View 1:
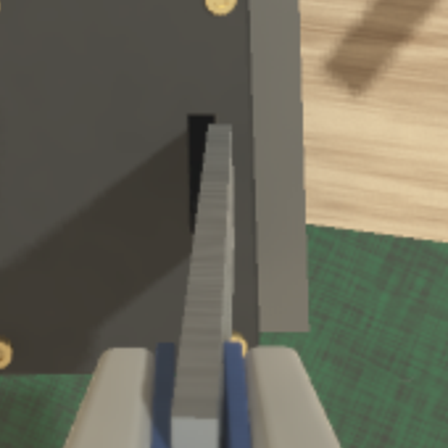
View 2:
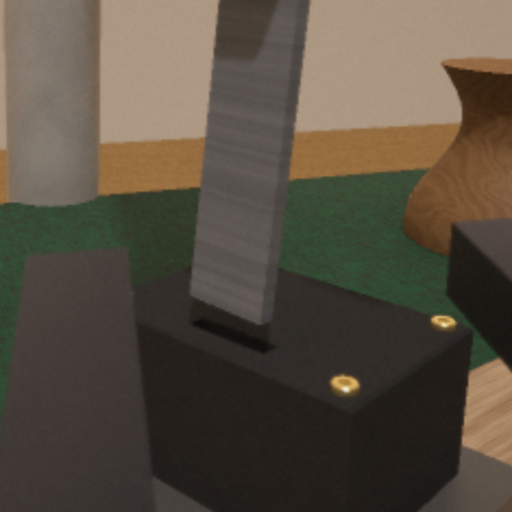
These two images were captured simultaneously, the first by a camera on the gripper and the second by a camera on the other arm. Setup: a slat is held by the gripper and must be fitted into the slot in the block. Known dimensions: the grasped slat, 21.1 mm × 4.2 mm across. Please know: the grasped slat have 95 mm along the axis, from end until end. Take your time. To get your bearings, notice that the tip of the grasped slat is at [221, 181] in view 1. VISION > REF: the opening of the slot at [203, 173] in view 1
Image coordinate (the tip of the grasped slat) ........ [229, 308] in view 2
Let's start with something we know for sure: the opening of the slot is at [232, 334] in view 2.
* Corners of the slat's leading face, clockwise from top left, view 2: [189, 295], [201, 292], [271, 321], [260, 326]
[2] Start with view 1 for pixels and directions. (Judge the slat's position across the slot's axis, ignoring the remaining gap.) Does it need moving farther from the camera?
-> Yes.
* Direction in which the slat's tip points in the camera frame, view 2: [-0.09, 0.97, 0.21]
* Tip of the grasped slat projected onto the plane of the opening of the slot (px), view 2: [228, 340]
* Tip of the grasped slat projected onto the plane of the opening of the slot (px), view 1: [220, 165]
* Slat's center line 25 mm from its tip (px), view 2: [240, 202]
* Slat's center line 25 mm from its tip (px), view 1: [217, 234]
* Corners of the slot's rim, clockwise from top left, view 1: [187, 115], [215, 114], [219, 231], [191, 231]
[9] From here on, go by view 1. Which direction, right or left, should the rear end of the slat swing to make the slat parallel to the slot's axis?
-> Right
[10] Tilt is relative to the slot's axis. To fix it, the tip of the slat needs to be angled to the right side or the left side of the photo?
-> It needs to be angled to the left side.
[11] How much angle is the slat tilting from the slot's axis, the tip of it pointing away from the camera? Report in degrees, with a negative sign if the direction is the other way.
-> 2.4
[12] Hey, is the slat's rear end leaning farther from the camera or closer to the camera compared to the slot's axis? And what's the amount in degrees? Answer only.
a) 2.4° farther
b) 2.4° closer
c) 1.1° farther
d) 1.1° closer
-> b
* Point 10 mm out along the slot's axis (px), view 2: [233, 294]
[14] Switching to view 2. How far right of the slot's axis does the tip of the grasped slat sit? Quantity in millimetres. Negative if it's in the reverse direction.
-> -0.9
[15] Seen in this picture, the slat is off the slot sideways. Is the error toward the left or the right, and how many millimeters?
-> Toward the left, 0.9 mm
